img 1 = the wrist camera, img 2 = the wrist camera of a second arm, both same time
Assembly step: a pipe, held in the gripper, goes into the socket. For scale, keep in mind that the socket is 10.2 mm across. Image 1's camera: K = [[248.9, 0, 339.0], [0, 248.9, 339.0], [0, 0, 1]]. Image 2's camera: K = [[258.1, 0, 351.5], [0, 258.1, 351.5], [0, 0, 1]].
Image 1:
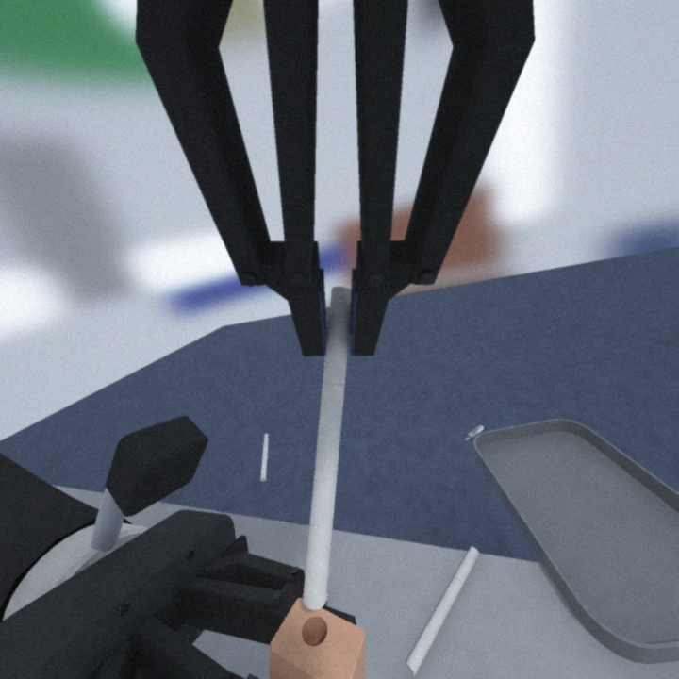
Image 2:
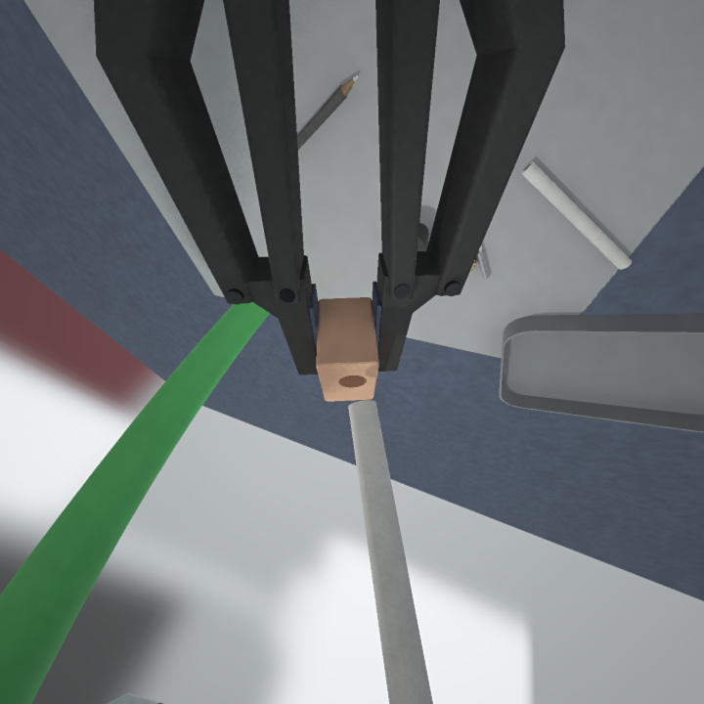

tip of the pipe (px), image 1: (314, 598)
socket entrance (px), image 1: (314, 630)
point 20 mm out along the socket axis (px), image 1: (314, 579)
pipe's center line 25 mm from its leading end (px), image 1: (320, 534)
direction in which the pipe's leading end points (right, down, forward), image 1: [-0.09, 0.99, -0.06]
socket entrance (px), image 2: (352, 381)
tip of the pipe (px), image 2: (362, 404)
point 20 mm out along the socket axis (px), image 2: (355, 438)
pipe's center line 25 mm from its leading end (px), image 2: (375, 487)
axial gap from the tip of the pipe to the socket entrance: 9.5 mm
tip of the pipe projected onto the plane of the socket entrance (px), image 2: (360, 379)
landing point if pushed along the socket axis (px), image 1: (314, 621)
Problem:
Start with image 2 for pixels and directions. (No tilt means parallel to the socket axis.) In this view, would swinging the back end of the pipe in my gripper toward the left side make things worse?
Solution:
No
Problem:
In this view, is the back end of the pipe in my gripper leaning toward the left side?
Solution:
No
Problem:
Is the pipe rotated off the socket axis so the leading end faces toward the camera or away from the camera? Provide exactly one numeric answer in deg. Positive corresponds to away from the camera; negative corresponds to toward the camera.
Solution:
-4
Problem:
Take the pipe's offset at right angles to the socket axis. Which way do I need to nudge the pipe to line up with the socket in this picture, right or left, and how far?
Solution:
Left, 2.8 mm
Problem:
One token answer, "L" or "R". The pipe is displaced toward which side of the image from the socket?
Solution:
R
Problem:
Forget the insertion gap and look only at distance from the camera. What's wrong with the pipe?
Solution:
Too close to the camera.
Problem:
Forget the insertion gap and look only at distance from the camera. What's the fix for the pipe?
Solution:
Move it away from the camera.
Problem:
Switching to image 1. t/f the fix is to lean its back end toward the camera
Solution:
true
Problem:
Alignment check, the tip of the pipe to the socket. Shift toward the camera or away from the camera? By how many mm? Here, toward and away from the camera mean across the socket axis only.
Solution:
3.2 mm toward
